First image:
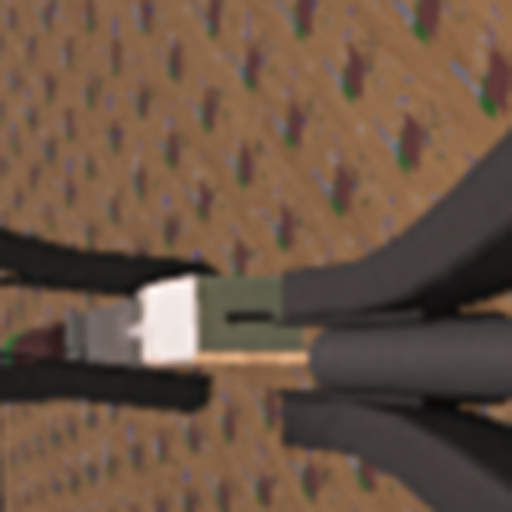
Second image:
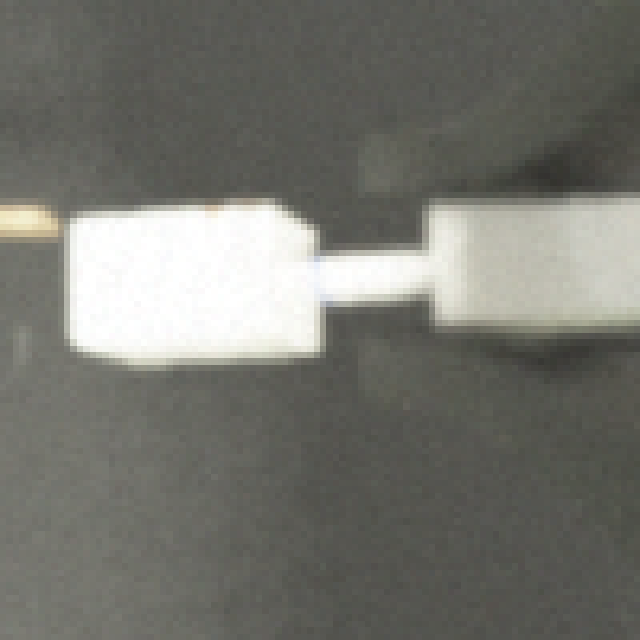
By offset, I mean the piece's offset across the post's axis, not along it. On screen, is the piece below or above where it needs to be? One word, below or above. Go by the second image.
below

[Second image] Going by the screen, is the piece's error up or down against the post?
The error is down on the screen.

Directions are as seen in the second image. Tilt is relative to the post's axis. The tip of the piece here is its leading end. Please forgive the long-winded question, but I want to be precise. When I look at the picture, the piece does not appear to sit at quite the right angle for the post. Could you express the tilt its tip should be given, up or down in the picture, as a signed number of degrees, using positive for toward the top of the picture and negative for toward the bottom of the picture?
+4°

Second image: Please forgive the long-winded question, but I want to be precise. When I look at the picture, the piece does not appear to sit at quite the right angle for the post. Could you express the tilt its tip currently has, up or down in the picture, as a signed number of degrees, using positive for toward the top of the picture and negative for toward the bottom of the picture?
-4°

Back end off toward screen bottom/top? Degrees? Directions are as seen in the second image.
Toward screen top, 4°

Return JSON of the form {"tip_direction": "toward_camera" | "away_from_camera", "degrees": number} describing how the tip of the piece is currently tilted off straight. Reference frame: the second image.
{"tip_direction": "away_from_camera", "degrees": 6}

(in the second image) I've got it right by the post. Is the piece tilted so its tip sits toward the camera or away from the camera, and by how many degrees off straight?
Tip away from the camera, 6°

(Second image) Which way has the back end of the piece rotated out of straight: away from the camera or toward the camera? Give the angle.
Toward the camera, 6°

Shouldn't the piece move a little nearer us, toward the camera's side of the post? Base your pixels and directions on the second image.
Yes

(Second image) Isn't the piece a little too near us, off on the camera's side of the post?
No

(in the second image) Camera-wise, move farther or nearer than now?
Nearer

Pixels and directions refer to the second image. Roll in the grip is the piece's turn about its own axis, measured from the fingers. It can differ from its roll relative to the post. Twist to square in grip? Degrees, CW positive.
-8°
